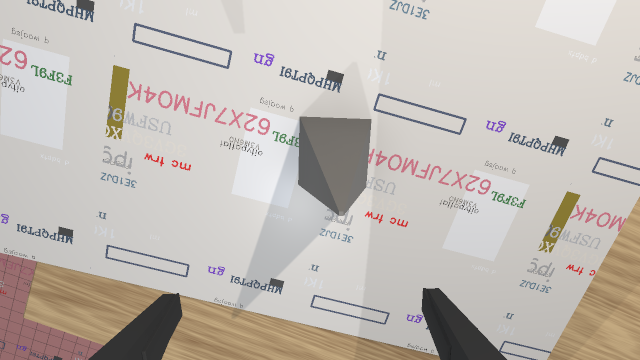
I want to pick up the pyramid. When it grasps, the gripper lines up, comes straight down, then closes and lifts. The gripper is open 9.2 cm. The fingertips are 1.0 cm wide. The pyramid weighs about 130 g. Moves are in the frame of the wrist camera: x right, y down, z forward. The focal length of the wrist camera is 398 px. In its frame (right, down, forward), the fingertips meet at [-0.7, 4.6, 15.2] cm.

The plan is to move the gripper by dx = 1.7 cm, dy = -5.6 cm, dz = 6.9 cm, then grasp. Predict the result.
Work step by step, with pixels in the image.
Open fingertips: [255, 165] and [420, 161]
Their height above the table: 10.0 cm
Way in: clear.
Between the pads: nothing. They close 0.8 cm to the side of it.
Answer: The fingers miss it, and close on air.
